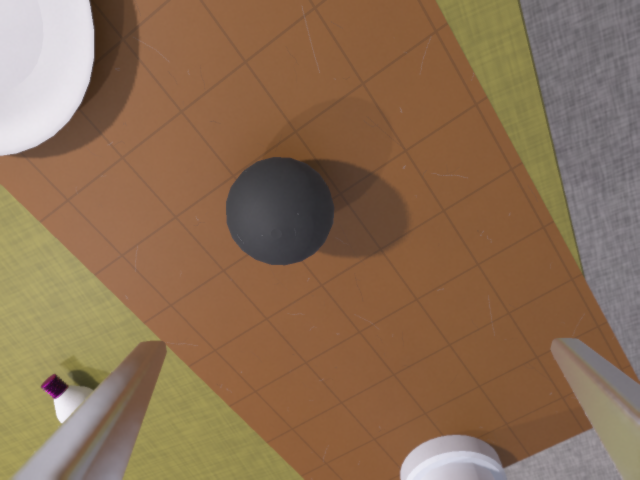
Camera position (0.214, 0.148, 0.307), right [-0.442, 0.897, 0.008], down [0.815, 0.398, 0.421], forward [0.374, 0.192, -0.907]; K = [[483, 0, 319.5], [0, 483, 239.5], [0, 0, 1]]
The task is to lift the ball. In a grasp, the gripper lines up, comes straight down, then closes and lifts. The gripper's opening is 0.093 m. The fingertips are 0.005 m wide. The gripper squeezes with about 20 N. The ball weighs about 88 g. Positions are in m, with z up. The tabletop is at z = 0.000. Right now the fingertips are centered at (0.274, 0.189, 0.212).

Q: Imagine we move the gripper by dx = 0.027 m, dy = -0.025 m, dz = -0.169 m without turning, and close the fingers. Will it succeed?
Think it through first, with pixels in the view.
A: Open fingertips: (193, 181) and (356, 180)
Their height above the table: 0.043 m
Way in: clear.
The fingers overlap it by 0.015 m from their tips.
They meet a corner or a slope.
That's too steep for friction to hold.
Answer: No.
